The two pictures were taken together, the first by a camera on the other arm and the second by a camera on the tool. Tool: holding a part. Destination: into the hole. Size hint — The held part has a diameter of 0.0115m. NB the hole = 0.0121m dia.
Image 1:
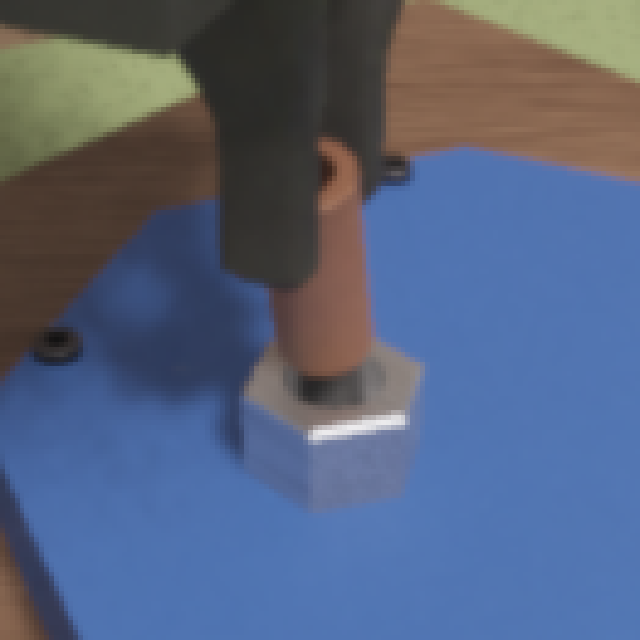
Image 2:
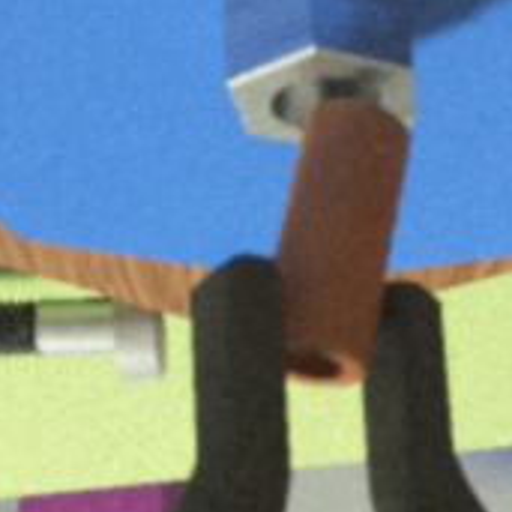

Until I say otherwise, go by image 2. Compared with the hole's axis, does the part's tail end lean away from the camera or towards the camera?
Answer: Towards
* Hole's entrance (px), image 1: [334, 377]
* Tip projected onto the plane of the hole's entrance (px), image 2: [356, 102]
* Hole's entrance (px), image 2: [327, 106]
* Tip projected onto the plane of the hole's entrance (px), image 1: [324, 362]
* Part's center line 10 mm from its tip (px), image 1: [317, 281]
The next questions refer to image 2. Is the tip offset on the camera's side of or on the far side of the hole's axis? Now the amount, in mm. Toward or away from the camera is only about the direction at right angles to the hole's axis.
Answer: 0.5 mm to the camera's side
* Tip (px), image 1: [324, 337]
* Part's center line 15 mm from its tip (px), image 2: [332, 255]
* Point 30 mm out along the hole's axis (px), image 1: [337, 151]
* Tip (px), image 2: [358, 133]
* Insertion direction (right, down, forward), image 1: [-0.05, 0.84, 0.54]
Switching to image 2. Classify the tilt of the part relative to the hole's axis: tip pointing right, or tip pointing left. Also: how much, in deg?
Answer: 13.9° right
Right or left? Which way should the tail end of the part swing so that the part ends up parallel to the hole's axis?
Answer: Right
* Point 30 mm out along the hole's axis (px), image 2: [345, 376]
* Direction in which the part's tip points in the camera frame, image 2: [0.14, -0.93, 0.35]
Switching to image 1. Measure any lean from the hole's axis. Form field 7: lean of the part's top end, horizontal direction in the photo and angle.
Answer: Left, 5.1°
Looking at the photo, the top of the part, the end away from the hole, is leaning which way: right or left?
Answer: left
